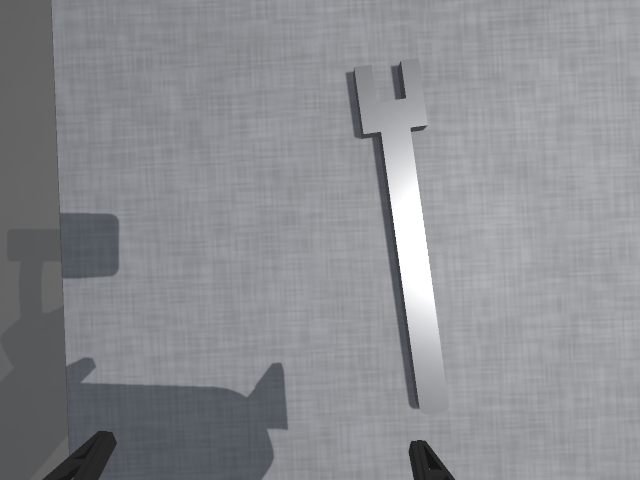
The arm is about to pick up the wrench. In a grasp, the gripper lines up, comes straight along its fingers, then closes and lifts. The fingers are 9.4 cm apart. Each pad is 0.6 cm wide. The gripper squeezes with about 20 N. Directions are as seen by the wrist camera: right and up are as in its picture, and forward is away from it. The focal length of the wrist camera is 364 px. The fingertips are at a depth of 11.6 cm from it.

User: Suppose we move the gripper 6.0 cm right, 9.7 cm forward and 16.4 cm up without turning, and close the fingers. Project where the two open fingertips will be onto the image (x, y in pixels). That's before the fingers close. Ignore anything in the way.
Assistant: (310, 67) and (471, 71)

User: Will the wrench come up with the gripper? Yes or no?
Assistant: No
